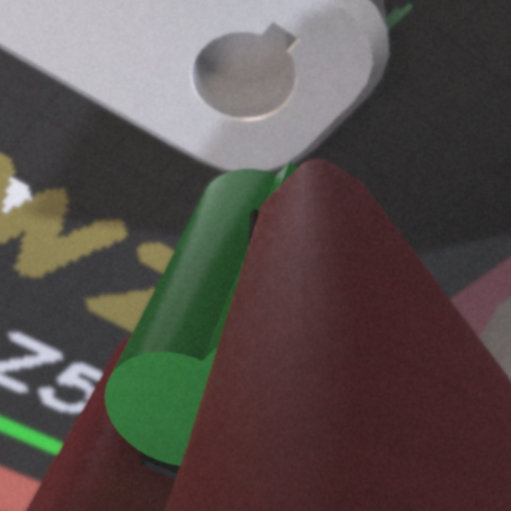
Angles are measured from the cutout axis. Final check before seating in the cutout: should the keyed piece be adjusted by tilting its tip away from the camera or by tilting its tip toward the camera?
It should be adjusted by tilting its tip 12° toward the camera.

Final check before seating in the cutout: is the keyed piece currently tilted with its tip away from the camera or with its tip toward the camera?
It is tilted with its tip 12° away from the camera.

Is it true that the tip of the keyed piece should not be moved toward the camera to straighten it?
No

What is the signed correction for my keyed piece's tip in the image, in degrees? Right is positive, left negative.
-11°

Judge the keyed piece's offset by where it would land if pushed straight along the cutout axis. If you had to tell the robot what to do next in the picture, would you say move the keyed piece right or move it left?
I'd say move it left.

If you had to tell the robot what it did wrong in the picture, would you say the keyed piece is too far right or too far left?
I'd say it's too far right.

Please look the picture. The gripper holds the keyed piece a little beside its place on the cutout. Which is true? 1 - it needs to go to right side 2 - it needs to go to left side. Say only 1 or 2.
2
